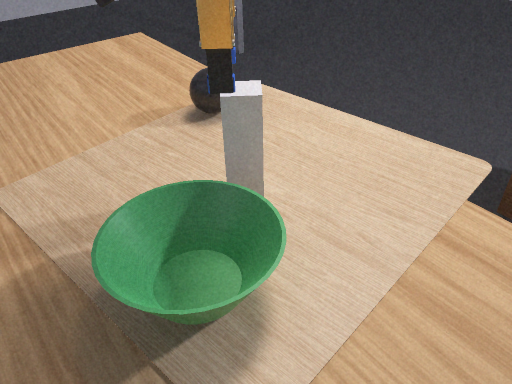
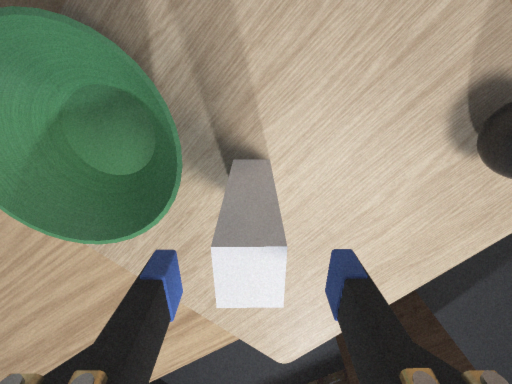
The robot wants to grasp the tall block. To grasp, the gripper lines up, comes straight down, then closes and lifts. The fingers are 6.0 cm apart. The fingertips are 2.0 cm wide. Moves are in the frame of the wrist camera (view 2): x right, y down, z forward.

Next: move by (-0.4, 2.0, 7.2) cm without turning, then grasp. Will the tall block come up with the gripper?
No.

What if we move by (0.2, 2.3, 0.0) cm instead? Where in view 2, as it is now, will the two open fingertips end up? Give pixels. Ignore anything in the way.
(184, 329) and (331, 328)
